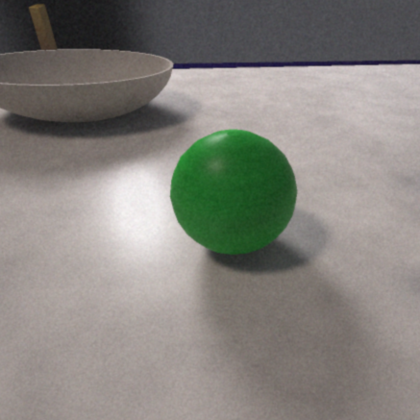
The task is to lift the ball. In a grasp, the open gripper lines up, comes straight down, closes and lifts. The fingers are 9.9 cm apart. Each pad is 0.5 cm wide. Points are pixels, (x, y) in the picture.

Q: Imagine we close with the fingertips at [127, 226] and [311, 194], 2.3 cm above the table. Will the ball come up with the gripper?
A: Yes
